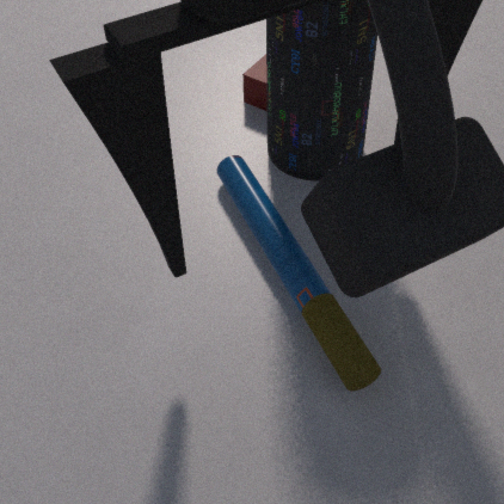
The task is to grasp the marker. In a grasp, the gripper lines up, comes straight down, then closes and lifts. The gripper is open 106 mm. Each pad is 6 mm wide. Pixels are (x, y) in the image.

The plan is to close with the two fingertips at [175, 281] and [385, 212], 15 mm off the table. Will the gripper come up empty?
Yes.
